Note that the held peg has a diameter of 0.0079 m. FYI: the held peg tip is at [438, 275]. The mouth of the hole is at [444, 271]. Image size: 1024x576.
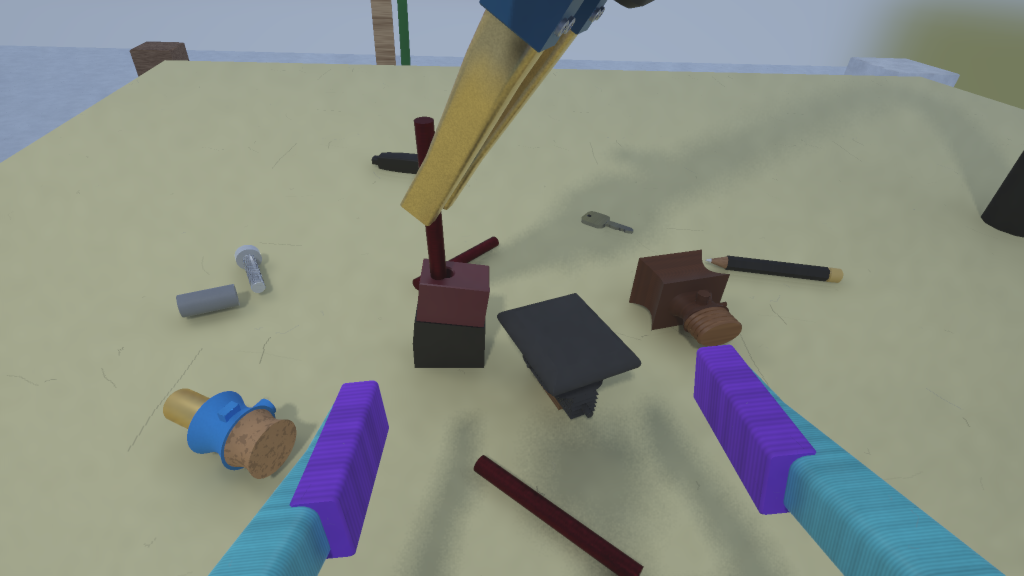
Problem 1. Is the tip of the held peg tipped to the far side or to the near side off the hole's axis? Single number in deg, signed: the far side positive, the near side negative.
3

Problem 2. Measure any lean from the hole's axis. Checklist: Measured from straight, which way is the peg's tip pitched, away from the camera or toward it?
The tip is pitched 3° away from the camera.

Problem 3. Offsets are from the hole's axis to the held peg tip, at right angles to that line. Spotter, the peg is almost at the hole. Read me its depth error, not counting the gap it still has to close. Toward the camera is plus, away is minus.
+4.6 mm

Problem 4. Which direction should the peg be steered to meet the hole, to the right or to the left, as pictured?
It should be steered to the right.
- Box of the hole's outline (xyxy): [434, 266, 453, 277]
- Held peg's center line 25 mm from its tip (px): [434, 231]
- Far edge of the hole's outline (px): [444, 266]
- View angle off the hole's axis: 56°
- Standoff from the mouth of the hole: 0.8 mm
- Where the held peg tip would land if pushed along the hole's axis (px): [438, 276]
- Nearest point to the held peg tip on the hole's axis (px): [444, 270]
